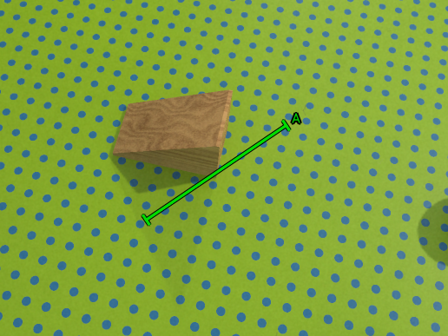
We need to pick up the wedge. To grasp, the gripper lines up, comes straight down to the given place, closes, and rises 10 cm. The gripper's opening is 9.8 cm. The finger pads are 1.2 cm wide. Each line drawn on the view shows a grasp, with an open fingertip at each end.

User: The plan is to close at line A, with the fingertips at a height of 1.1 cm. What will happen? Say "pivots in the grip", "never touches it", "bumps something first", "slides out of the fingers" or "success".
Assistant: slides out of the fingers
